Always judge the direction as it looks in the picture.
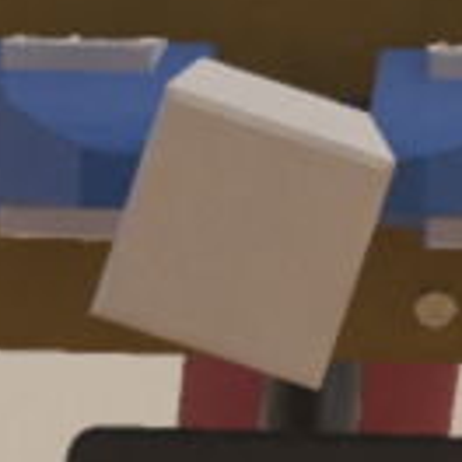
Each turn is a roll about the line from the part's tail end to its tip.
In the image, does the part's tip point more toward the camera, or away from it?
Toward
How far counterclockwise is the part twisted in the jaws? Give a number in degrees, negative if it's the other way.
-18
